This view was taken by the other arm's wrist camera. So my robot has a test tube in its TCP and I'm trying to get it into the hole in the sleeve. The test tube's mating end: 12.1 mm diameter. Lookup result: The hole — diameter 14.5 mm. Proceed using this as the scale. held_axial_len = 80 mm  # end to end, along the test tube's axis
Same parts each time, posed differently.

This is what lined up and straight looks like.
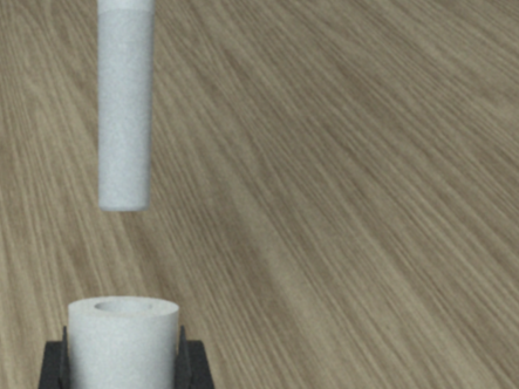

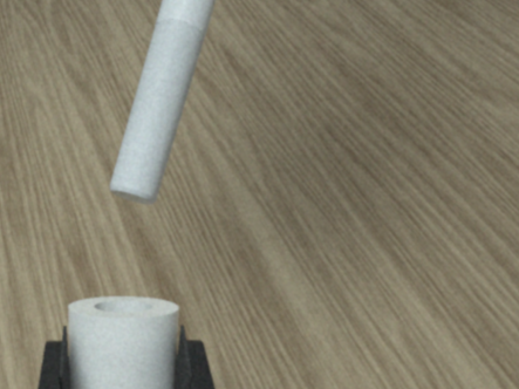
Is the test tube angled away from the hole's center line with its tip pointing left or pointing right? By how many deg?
left, 16°

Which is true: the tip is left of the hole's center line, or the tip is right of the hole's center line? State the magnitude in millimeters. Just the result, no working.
right, 2 mm

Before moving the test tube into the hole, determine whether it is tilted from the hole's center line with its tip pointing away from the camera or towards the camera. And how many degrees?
towards, 9°
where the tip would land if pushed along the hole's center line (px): (130, 299)

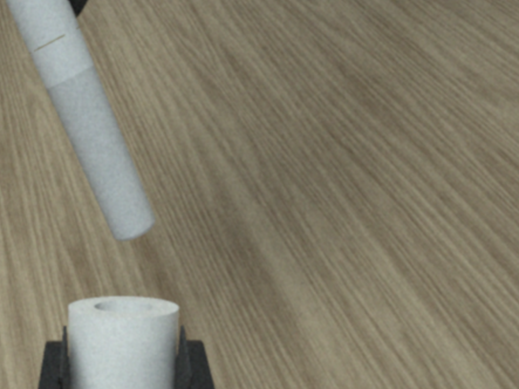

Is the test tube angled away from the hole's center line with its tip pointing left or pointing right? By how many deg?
right, 23°

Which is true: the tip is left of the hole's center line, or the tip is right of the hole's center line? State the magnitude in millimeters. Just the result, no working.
right, 3 mm

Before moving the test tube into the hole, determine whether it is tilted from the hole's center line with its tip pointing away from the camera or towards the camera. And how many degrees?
away, 18°
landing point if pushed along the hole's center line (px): (134, 295)
